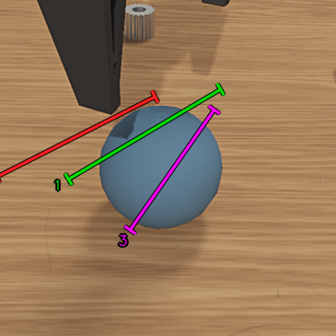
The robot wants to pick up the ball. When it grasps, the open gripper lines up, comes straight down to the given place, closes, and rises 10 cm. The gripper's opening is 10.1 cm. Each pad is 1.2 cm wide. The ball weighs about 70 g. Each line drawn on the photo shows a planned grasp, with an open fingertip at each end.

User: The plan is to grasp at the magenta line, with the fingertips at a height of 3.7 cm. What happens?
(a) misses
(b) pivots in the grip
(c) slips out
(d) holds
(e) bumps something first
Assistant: d
